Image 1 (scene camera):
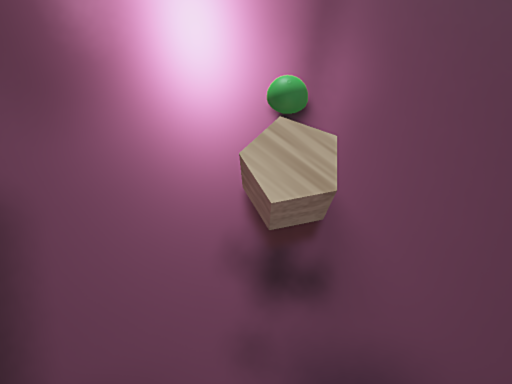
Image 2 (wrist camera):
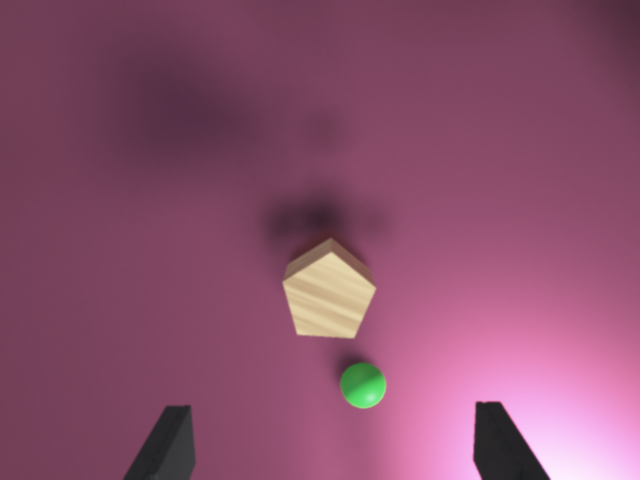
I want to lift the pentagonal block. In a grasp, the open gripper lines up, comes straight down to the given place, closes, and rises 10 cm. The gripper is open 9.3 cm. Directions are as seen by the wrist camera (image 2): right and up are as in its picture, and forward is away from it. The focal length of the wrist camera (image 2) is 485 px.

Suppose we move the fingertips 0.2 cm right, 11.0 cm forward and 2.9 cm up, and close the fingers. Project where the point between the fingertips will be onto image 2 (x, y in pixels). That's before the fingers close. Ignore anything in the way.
(330, 302)

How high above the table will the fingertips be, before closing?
4.9 cm

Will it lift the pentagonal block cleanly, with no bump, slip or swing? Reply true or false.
false

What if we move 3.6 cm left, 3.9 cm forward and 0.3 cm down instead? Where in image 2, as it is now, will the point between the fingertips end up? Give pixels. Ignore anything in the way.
(243, 402)

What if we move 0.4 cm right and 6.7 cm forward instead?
(337, 376)
